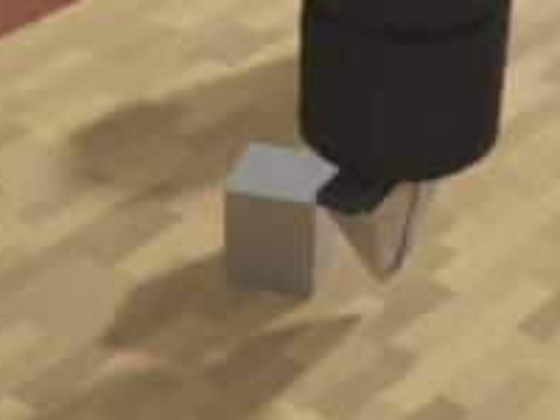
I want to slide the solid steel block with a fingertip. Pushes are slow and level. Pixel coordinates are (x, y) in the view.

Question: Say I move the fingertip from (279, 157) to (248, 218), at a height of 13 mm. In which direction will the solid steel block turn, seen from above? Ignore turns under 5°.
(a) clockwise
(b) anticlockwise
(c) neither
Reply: b

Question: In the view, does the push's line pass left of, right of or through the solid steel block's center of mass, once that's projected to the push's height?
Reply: Left of it

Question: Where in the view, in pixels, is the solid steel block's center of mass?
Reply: (281, 220)

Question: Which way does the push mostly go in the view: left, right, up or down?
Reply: down
